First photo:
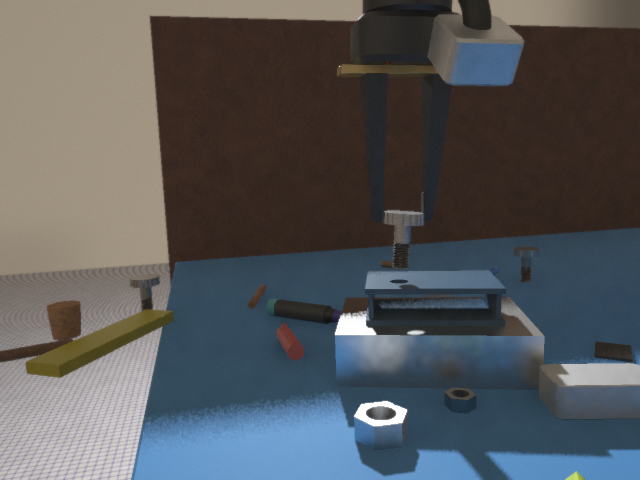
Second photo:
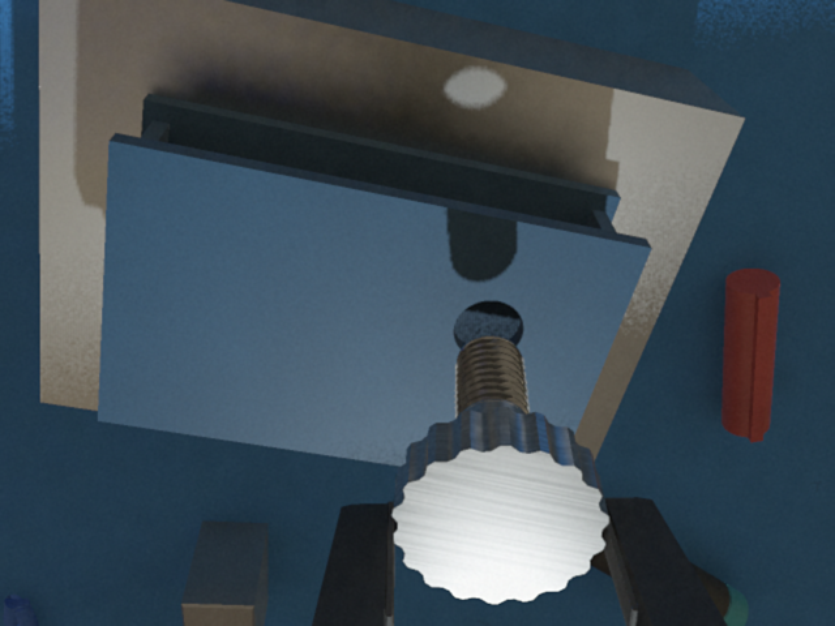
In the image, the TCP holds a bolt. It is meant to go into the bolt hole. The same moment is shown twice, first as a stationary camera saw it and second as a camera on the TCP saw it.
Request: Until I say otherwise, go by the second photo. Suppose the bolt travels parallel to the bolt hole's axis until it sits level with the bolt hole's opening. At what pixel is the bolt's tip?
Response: [483, 331]

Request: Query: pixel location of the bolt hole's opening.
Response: [488, 330]

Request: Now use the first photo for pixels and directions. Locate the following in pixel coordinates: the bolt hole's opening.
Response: [399, 281]

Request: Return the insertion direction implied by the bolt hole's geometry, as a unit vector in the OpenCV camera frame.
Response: [0.04, 0.99, 0.14]

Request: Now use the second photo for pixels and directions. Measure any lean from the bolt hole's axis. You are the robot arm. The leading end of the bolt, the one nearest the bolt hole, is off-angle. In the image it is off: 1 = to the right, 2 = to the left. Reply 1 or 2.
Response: 1

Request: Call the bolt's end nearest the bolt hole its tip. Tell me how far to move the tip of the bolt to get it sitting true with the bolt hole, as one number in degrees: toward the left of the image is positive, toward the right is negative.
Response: 4°

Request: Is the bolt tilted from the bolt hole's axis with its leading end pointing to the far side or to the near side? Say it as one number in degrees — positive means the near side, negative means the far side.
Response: -1

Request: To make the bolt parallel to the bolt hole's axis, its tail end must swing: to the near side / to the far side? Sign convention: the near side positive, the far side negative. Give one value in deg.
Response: -1

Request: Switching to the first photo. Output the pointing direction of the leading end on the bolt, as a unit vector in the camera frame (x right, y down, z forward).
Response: [-0.04, 0.99, 0.14]

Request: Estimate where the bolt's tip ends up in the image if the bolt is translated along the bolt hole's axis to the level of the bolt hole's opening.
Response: [400, 281]

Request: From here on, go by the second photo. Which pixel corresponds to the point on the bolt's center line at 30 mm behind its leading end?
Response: [496, 480]

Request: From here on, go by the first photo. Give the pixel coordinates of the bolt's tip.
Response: [400, 267]

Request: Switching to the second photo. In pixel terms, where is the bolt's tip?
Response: [489, 362]

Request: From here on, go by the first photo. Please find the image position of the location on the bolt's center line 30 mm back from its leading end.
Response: [402, 225]

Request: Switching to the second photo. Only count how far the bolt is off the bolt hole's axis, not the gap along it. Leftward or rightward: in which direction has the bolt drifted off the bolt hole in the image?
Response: Leftward

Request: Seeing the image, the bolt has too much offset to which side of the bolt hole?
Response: The left

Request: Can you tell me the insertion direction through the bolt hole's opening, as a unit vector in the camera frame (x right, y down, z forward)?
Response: [-0.04, -0.52, 0.86]

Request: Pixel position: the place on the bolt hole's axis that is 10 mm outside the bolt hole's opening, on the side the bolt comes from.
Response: [494, 361]

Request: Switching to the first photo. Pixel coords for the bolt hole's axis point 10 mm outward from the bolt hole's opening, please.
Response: [399, 267]
